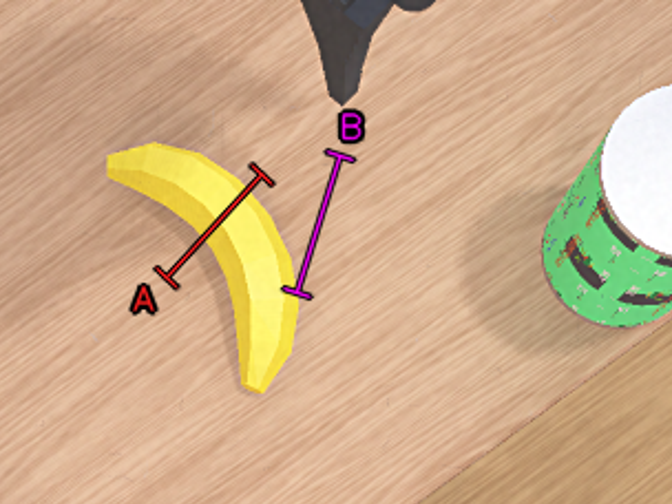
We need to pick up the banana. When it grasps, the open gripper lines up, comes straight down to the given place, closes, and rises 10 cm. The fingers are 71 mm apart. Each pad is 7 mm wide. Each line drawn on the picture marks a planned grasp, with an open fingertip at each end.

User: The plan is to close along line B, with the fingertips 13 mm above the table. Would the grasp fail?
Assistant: Yes
